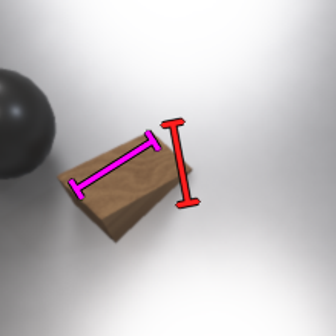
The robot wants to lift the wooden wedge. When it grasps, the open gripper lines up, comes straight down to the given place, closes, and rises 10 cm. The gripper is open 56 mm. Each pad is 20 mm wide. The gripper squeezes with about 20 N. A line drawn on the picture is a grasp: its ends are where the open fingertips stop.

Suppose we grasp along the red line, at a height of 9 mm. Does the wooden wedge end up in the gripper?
No.
